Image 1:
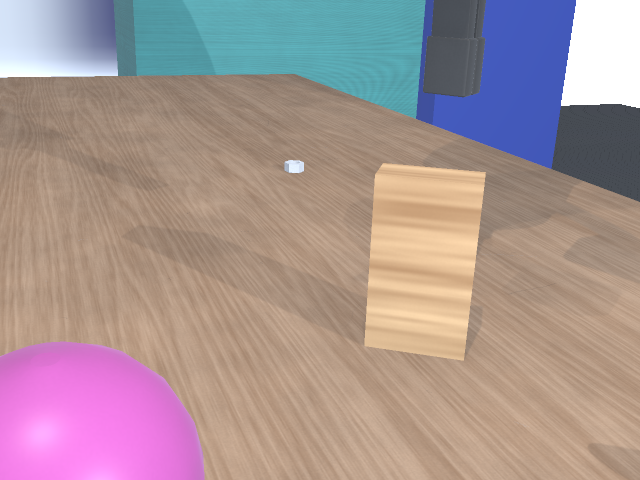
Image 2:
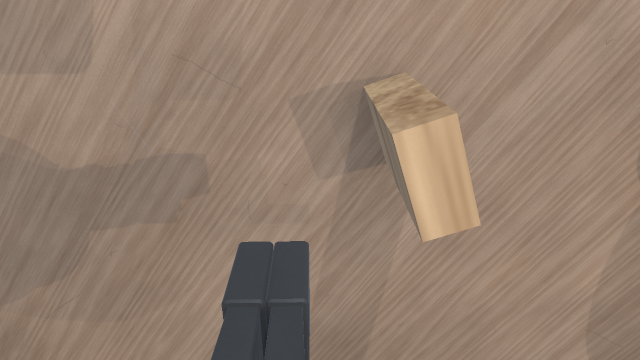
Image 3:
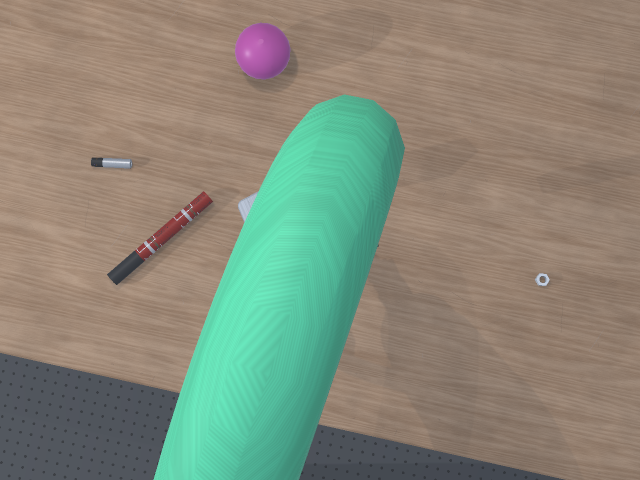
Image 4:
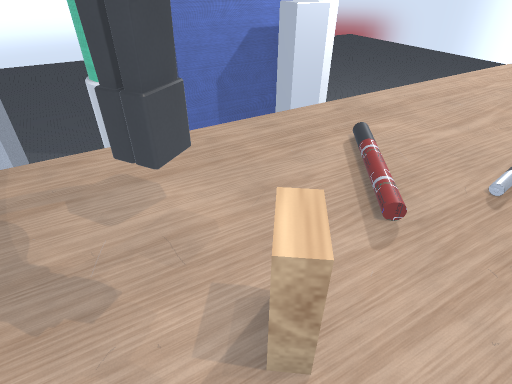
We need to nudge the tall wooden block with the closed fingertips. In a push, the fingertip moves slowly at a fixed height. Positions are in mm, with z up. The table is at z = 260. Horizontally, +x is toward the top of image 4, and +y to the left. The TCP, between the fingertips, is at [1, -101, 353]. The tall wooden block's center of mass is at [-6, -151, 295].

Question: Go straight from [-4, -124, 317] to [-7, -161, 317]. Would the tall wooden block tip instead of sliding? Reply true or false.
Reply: true

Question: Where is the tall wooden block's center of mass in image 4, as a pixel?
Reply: [294, 282]
